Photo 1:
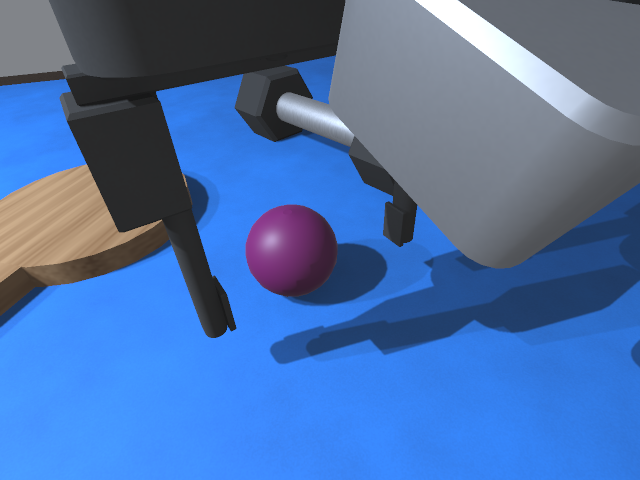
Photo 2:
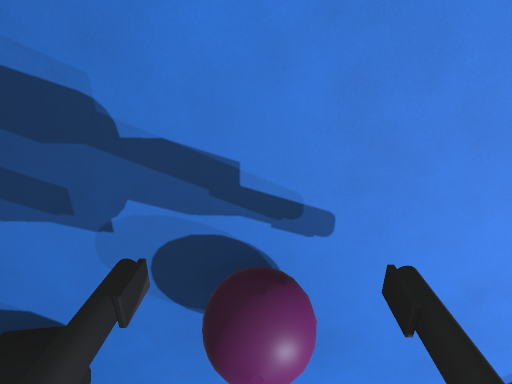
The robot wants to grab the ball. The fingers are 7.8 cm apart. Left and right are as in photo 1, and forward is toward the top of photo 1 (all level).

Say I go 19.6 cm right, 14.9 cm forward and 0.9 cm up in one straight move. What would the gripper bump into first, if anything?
The ball
